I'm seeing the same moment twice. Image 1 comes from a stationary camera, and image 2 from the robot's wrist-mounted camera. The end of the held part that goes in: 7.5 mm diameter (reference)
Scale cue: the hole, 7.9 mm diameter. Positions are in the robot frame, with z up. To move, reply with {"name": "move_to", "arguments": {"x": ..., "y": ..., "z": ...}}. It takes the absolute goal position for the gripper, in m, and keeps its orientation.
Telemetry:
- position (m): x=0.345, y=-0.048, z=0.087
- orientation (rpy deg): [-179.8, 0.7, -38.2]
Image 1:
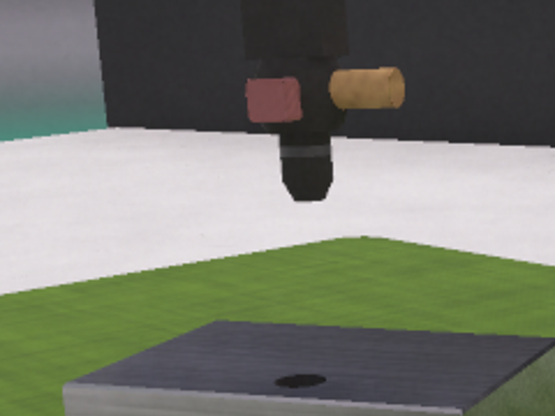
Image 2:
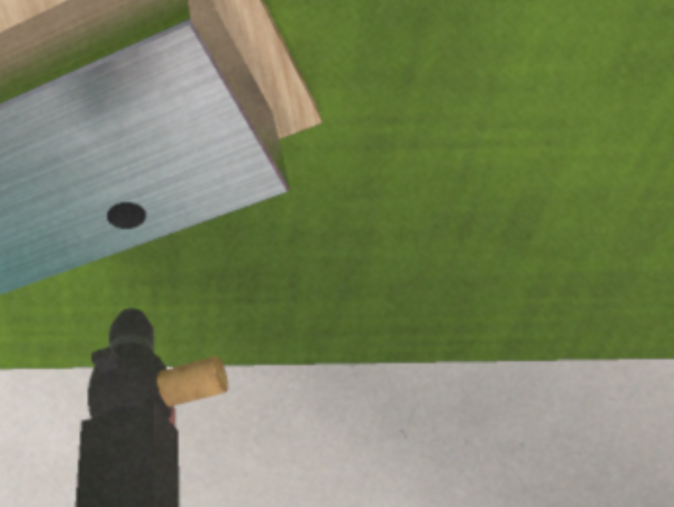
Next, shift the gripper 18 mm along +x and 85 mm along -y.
{"name": "move_to", "arguments": {"x": 0.363, "y": -0.133, "z": 0.087}}
